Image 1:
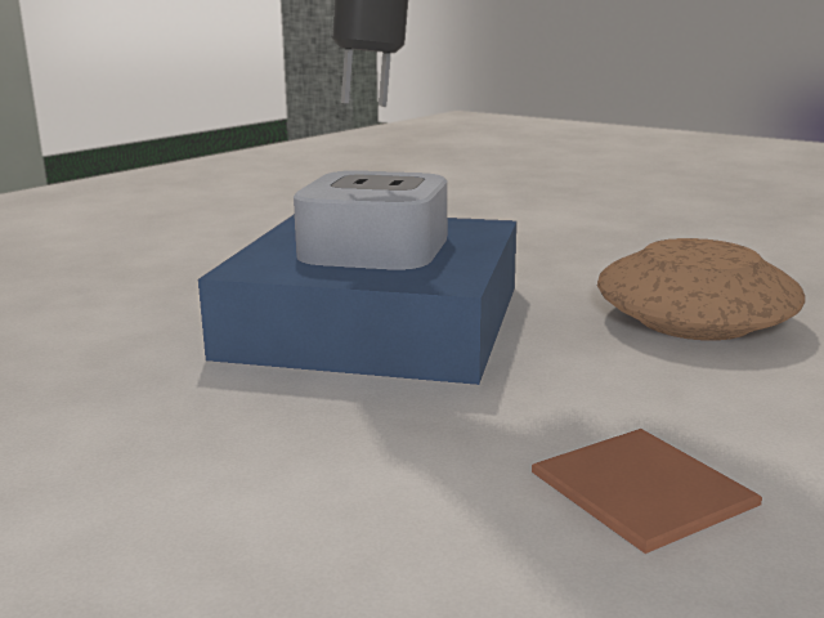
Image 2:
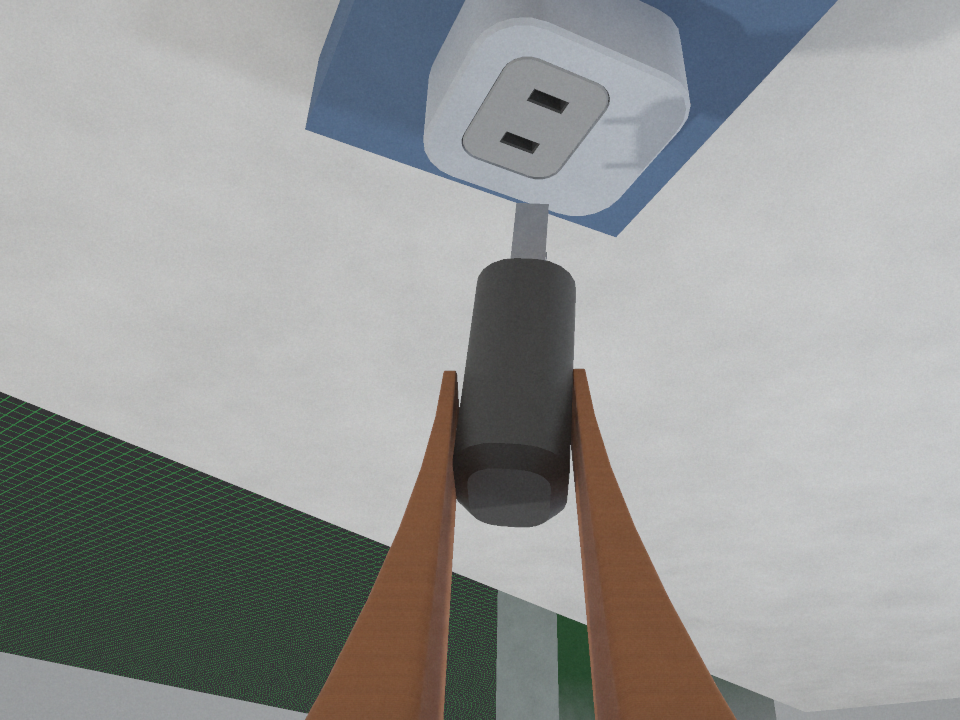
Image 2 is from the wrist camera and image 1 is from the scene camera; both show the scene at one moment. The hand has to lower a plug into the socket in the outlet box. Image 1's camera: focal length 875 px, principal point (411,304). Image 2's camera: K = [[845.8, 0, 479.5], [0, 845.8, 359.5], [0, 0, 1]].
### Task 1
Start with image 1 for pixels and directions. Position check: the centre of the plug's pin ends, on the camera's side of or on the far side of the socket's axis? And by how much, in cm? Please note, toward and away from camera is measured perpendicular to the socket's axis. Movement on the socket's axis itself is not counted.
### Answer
0.05 cm to the camera's side

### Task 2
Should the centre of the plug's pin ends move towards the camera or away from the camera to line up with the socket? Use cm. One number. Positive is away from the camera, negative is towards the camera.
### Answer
+0.05

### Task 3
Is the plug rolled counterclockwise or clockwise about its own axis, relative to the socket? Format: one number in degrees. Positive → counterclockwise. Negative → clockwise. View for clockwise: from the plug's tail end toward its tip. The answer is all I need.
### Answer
+27

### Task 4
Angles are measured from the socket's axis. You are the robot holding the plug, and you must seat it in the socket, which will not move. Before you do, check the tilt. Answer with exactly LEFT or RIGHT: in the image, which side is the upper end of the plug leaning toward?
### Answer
RIGHT

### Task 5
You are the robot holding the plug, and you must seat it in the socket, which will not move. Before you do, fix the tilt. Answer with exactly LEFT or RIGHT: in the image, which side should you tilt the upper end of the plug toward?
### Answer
LEFT
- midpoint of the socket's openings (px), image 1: (378,182)
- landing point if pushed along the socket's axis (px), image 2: (531,137)

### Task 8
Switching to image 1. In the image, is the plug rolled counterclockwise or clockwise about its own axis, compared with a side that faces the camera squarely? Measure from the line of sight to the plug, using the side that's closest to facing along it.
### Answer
counterclockwise
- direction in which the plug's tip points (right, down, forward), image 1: [-0.09, 0.96, 0.25]
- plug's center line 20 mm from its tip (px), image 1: (368,42)
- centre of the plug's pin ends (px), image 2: (532,229)
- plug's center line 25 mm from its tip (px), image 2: (524,323)
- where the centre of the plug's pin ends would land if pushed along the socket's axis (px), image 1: (365,182)
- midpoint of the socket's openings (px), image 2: (533,122)
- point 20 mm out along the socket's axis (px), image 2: (534,192)
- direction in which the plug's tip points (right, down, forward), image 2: [0.10, -0.78, 0.62]

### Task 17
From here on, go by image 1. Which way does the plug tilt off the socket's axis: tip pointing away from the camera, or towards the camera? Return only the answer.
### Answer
towards

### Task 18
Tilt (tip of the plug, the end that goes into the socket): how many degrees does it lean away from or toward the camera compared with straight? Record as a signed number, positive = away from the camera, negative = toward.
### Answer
-5°
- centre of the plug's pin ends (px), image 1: (363,105)

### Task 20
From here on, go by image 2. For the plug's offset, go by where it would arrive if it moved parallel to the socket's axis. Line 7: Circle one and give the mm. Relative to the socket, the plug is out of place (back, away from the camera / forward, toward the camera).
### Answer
Back, away from the camera, 4.3 mm

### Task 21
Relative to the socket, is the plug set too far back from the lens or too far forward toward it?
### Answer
Too far back from the lens, 4.3 mm.
